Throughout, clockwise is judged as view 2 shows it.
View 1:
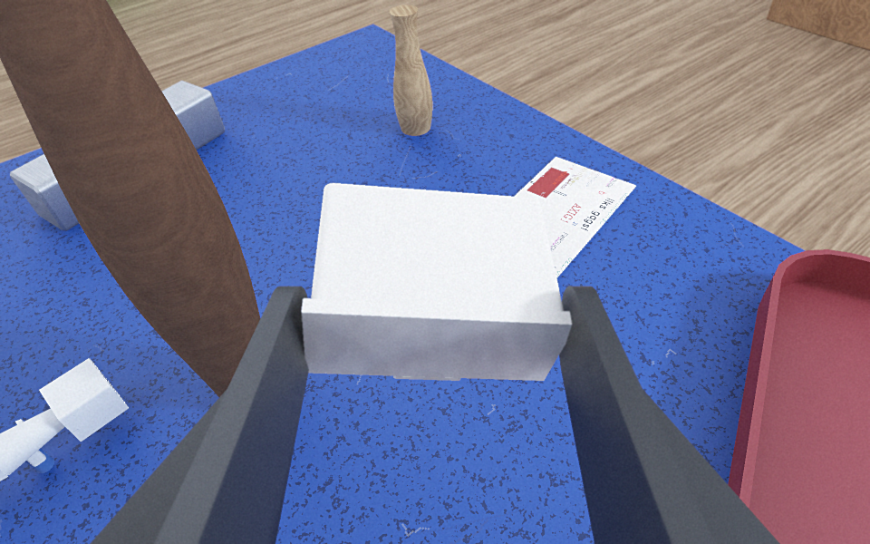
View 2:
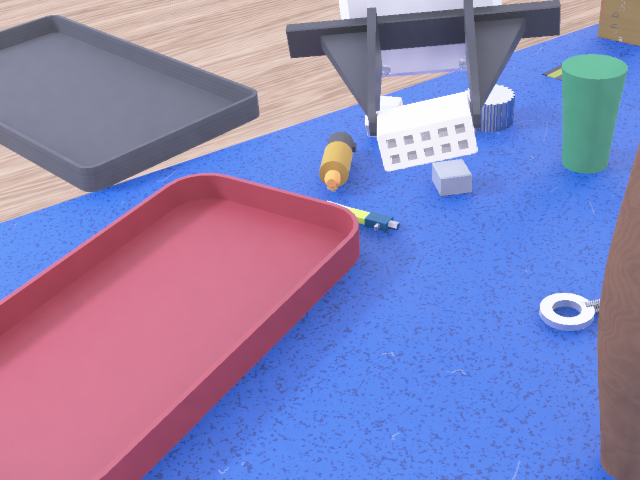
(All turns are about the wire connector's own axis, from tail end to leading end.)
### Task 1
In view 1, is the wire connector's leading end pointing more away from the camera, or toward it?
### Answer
Away
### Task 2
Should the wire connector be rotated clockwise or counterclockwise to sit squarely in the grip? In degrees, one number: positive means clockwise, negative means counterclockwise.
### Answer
7.8
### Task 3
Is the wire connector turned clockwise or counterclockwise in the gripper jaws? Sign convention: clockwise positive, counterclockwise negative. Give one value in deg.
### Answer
-7.8
